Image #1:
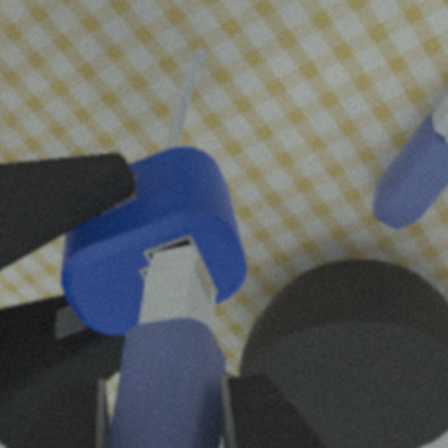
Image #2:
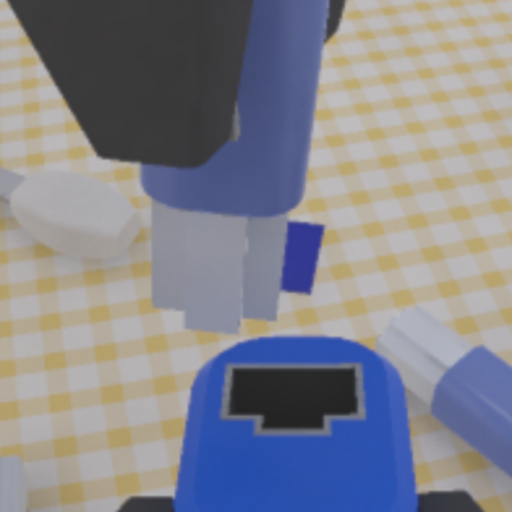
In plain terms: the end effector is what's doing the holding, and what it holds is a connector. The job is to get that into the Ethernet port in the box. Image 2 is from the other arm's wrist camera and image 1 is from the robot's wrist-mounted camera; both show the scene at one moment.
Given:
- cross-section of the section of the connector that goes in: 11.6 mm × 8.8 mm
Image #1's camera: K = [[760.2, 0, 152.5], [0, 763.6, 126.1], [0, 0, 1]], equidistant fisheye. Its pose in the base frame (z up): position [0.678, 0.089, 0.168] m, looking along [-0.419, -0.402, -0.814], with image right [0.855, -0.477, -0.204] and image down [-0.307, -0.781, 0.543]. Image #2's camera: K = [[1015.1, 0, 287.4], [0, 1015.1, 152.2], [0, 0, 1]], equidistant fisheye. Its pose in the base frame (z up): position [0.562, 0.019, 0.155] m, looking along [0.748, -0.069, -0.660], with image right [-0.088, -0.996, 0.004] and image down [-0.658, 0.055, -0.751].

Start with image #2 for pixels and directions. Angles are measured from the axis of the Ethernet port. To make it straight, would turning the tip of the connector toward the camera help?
Yes

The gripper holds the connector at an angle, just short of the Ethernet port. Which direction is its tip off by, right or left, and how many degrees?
Left, 5 degrees
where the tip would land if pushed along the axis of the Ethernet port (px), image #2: (223,374)
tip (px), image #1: (185,272)

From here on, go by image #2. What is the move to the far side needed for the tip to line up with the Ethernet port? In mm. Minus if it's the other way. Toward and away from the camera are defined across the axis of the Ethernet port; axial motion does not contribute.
-3

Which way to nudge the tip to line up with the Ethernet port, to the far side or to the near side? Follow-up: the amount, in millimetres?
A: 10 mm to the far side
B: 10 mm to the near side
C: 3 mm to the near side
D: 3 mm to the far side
C
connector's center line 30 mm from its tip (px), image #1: (166,434)
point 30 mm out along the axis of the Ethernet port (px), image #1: (195,395)
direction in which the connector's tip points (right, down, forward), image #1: [0.11, -0.59, 0.80]
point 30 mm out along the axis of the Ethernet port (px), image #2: (287,107)
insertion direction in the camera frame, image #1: [-0.04, -0.44, 0.90]
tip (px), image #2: (217,291)
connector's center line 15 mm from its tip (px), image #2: (225,168)
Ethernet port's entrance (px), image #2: (293,391)
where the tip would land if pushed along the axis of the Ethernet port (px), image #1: (180,237)
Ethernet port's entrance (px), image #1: (181,272)
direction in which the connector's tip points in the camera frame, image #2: [-0.09, 0.79, 0.61]
